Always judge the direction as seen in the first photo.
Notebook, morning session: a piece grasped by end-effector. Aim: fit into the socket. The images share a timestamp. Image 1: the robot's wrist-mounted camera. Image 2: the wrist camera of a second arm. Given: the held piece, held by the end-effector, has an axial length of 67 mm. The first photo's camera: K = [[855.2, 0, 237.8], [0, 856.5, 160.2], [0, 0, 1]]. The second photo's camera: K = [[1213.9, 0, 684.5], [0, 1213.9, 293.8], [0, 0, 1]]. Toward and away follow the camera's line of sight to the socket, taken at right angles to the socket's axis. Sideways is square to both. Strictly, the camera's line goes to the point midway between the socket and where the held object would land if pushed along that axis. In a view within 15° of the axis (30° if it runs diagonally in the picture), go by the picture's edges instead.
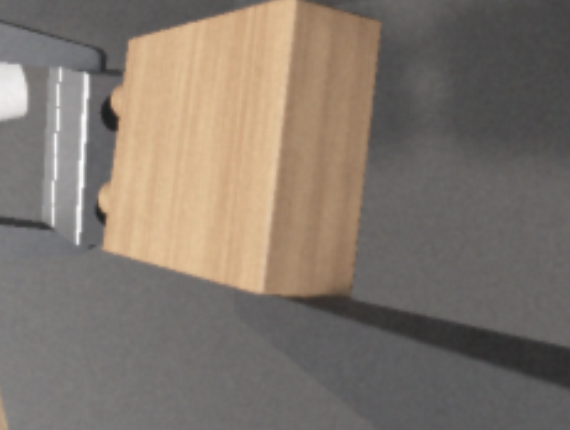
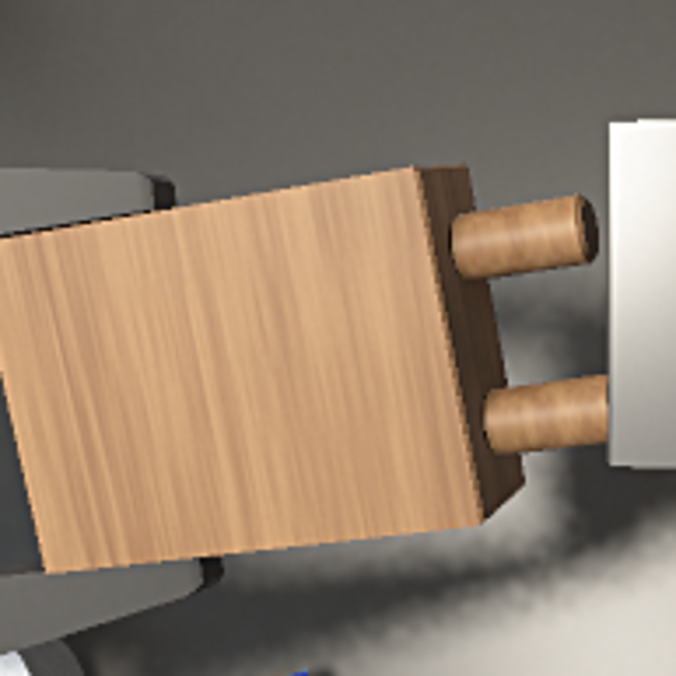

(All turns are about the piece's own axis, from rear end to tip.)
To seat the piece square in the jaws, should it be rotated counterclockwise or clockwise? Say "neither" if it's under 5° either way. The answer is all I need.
Counterclockwise
